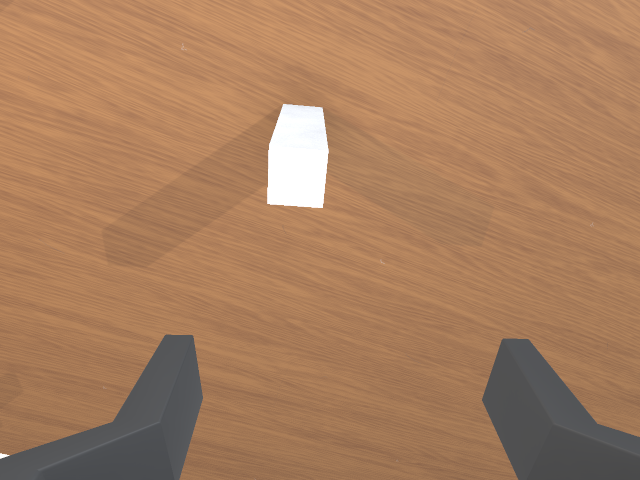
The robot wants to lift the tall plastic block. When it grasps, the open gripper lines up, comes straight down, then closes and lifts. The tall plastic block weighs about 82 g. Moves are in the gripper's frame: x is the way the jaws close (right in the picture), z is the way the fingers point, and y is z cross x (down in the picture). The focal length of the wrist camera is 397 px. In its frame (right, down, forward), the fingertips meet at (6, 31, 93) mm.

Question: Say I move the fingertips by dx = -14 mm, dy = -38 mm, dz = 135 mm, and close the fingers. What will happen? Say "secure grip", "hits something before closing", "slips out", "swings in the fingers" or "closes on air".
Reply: closes on air
